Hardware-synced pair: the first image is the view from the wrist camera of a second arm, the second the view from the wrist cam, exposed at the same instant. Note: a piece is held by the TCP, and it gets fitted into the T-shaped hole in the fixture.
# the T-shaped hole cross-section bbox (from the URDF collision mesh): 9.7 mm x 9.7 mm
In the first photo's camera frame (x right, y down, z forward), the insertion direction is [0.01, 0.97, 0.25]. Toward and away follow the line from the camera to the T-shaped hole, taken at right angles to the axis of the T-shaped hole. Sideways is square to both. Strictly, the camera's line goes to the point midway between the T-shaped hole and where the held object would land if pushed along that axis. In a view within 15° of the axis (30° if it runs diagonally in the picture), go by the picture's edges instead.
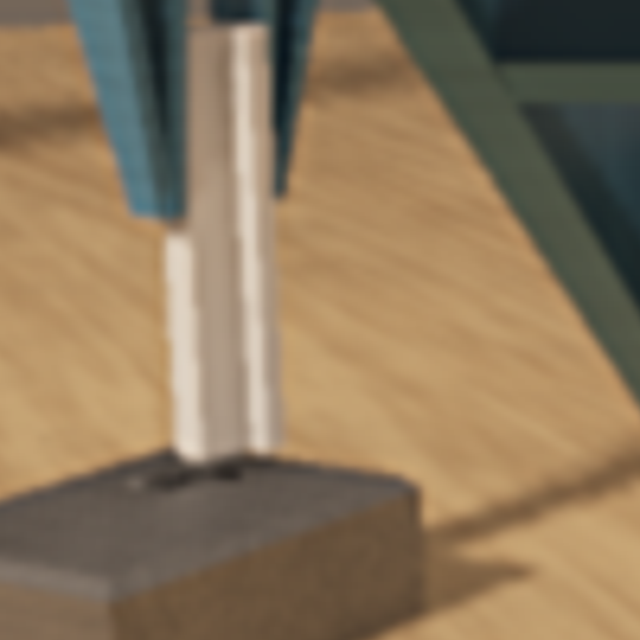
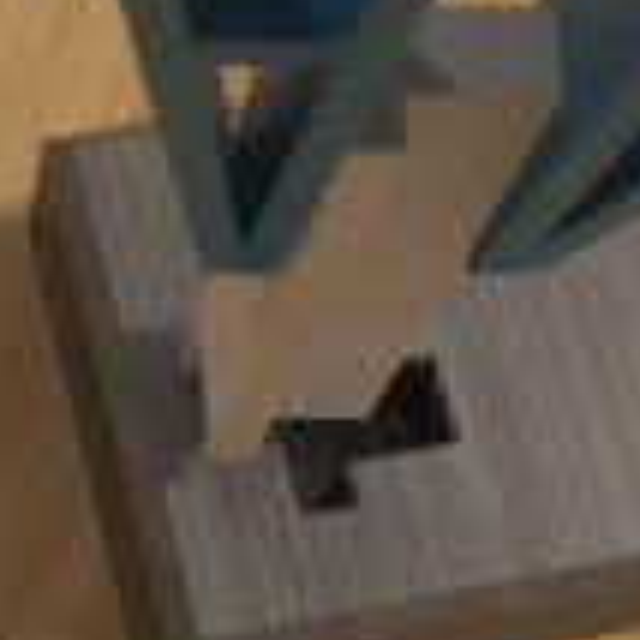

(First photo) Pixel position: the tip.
(224, 448)

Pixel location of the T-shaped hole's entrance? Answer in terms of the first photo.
(183, 477)

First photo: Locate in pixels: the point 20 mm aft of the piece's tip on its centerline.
(214, 260)

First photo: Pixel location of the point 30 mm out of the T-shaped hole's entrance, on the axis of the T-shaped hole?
(167, 192)

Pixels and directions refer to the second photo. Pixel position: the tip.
(284, 383)

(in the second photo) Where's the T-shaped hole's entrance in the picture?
(361, 414)

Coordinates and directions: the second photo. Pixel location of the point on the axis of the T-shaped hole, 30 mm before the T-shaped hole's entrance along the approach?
(477, 219)

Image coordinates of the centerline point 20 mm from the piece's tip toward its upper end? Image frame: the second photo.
(346, 256)

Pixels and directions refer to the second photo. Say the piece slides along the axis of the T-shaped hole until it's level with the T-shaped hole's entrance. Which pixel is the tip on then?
(277, 396)

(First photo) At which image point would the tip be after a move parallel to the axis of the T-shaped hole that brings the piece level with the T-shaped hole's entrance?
(225, 470)

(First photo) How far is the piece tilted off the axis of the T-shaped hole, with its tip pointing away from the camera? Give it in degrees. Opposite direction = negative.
0

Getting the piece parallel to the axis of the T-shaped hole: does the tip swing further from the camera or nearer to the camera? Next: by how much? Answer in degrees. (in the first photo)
0°

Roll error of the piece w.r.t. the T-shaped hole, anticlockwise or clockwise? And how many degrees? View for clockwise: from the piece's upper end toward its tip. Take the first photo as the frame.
11° clockwise

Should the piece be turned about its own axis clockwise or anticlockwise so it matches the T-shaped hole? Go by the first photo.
Anticlockwise

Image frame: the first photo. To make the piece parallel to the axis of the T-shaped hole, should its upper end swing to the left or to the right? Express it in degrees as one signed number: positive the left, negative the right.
0

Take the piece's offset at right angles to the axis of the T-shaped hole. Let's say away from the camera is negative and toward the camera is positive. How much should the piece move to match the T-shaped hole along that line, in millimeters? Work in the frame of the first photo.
+1.9 mm

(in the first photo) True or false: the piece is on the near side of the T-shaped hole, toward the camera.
False

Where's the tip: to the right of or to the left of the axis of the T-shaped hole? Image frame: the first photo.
Right
